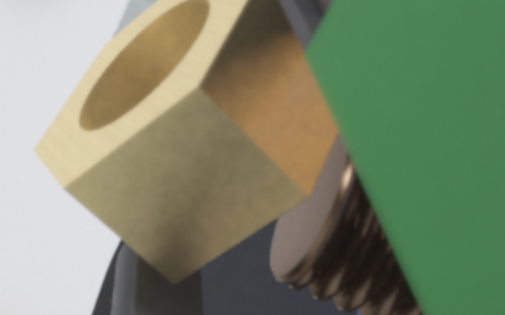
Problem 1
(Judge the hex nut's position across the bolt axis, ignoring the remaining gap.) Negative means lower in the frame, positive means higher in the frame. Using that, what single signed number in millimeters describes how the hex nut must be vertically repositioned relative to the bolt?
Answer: -1.8 mm
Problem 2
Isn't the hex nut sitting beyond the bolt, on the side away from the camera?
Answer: Yes
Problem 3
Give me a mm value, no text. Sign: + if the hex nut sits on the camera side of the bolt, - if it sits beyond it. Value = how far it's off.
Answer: -6.8
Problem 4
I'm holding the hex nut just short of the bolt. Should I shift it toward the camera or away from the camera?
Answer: I should shift it toward the camera.
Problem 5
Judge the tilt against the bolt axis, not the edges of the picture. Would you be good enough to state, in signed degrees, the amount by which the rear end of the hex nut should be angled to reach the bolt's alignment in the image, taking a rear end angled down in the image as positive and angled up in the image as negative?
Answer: +18°
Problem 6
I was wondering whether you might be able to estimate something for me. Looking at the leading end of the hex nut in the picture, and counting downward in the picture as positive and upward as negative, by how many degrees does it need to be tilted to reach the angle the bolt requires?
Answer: -18°
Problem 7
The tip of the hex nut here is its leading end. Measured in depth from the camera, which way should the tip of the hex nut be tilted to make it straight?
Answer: Toward the camera
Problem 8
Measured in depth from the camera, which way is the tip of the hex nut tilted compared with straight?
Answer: Away from the camera
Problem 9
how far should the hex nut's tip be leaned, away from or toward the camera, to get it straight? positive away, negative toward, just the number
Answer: -16°
